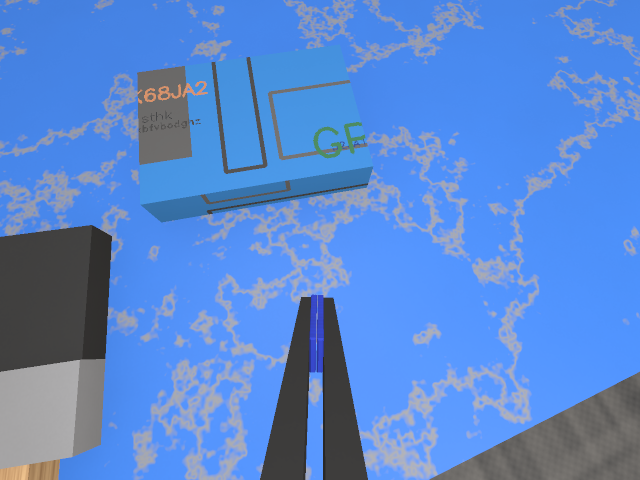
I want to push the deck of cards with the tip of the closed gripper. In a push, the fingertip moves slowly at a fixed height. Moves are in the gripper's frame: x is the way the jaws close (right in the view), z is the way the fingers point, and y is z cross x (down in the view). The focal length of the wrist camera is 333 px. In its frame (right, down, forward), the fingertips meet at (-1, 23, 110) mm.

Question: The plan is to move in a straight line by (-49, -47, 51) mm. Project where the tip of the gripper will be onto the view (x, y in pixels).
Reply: (197, 131)

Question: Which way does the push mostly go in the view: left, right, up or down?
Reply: up

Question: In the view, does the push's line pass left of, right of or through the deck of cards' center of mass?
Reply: Left of it

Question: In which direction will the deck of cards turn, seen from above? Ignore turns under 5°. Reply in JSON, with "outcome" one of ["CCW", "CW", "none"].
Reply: {"outcome": "CW"}
